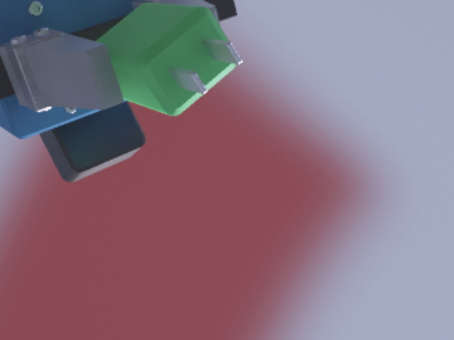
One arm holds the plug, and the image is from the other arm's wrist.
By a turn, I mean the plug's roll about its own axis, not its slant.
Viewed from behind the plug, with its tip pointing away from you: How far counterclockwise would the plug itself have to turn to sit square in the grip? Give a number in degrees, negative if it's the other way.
19
